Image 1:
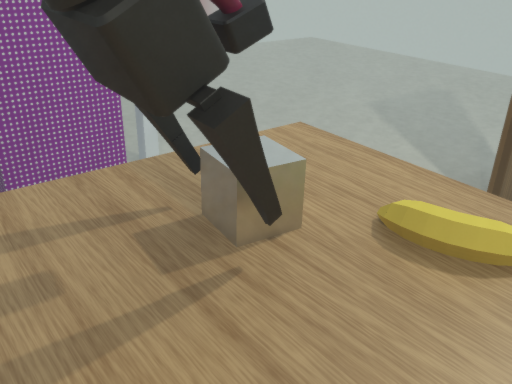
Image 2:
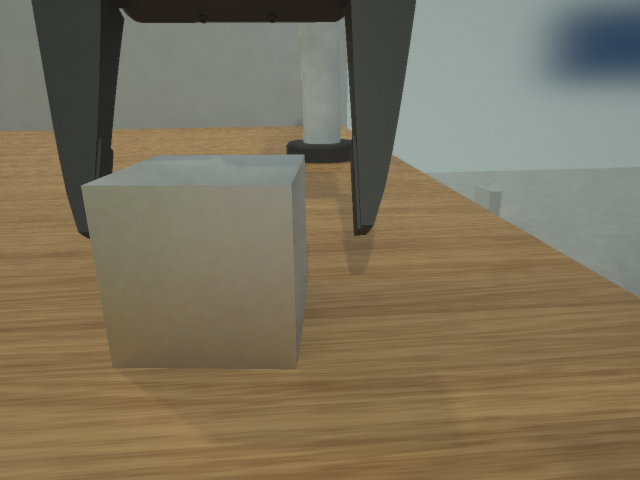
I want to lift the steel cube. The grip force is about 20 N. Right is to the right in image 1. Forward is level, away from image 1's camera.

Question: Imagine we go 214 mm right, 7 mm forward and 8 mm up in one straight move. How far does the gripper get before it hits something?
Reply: About 39 mm
